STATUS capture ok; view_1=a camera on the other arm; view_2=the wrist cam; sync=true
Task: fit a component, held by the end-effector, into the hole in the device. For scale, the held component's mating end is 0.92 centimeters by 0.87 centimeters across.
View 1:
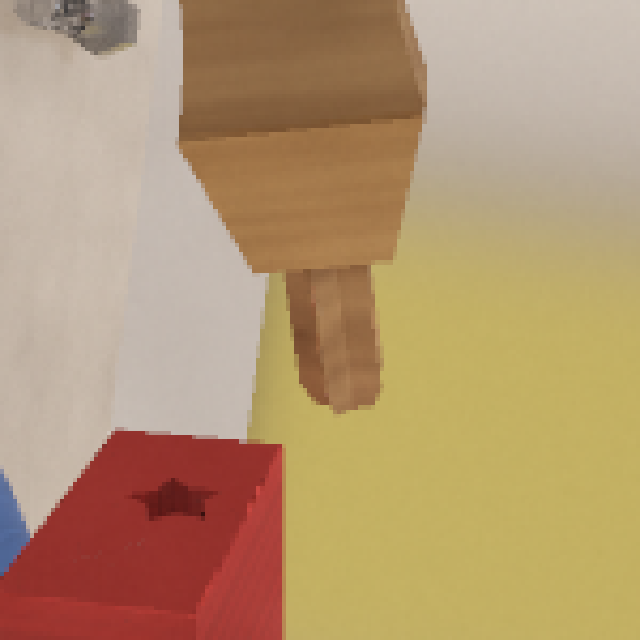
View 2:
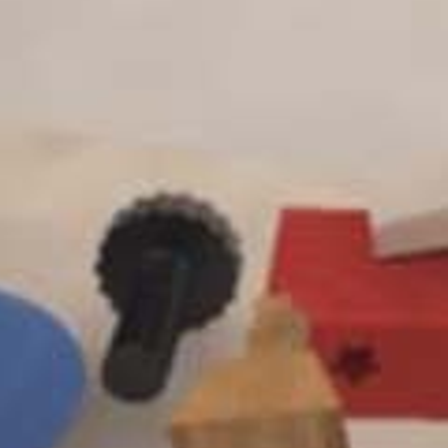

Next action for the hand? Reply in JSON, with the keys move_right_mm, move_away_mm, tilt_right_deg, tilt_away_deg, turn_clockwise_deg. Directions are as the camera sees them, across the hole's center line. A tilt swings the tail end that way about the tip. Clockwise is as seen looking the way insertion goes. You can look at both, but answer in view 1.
{"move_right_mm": -18.0, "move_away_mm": -7.4, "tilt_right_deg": 8, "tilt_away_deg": 2, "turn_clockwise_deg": 7}
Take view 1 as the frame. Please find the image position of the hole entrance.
(173, 500)
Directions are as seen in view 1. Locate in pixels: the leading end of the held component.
(348, 401)
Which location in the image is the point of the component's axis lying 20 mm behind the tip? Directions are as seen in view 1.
(324, 223)
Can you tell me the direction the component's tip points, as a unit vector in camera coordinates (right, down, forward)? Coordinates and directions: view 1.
[0.13, 0.93, 0.34]
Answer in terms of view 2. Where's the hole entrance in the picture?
(355, 363)
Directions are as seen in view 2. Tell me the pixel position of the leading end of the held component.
(277, 306)
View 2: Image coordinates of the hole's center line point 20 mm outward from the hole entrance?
(349, 447)
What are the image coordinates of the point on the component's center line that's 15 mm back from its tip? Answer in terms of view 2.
(273, 378)
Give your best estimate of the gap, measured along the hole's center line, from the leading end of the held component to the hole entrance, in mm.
7.4
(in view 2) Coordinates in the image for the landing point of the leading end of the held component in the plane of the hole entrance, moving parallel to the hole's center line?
(281, 279)
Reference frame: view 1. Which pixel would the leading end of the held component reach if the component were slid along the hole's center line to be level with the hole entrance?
(347, 465)
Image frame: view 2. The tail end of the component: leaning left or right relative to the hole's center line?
Right
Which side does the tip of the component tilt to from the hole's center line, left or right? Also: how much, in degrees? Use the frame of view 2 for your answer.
4 degrees left
